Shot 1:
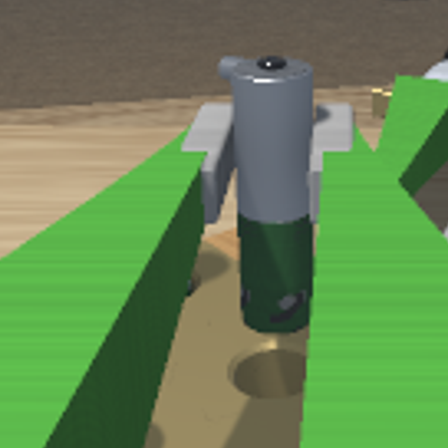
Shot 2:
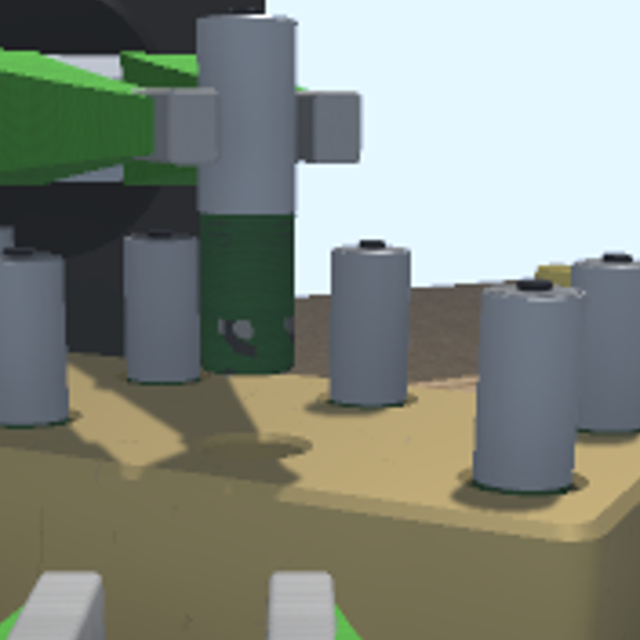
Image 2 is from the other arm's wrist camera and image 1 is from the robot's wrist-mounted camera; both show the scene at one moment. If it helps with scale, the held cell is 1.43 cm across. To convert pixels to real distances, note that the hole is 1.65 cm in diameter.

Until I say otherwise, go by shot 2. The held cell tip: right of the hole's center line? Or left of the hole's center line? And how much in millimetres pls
Left, 1 mm
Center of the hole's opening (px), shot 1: (274, 368)
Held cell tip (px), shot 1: (278, 315)
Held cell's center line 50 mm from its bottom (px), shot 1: (271, 66)
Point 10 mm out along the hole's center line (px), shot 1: (273, 325)
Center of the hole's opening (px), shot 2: (253, 445)
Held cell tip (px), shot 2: (247, 369)
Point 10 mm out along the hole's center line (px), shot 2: (253, 381)
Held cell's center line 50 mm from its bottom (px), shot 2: (247, 18)
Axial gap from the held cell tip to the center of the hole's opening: 12 mm
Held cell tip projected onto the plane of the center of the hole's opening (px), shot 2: (247, 445)
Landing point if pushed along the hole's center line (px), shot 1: (280, 368)
